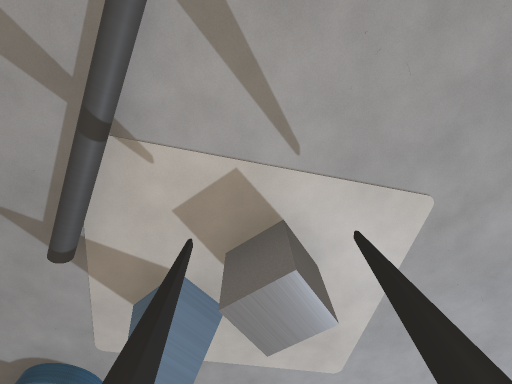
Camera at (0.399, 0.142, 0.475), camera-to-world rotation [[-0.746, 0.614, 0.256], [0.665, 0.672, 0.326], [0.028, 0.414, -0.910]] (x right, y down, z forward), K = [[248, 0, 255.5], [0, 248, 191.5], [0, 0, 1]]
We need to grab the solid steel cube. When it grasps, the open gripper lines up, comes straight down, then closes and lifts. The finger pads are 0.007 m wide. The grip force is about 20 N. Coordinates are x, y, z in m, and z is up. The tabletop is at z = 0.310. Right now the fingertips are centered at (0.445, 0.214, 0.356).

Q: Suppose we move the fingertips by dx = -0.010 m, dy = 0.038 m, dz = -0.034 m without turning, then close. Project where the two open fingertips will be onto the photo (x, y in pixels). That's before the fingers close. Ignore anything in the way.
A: (249, 238) and (374, 232)

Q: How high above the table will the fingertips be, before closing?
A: 0.011 m

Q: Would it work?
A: No
